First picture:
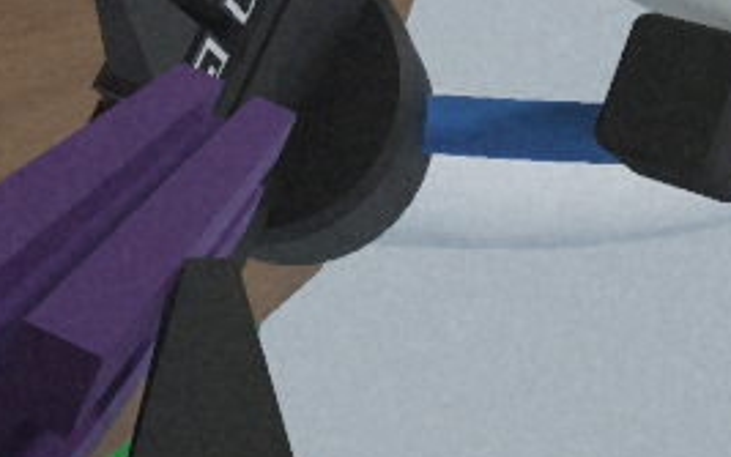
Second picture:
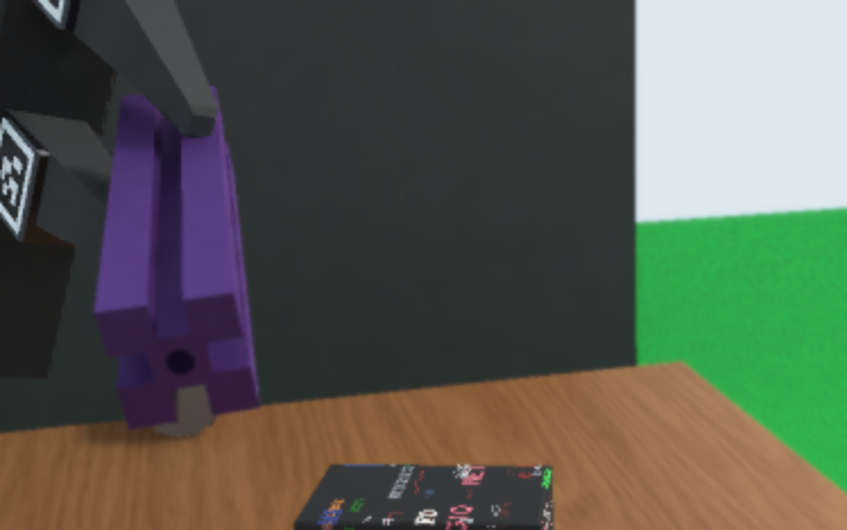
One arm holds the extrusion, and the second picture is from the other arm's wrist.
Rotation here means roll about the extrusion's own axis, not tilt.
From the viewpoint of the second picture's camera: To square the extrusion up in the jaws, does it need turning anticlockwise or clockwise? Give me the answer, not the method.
clockwise

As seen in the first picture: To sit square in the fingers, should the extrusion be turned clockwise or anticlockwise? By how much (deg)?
25° anticlockwise
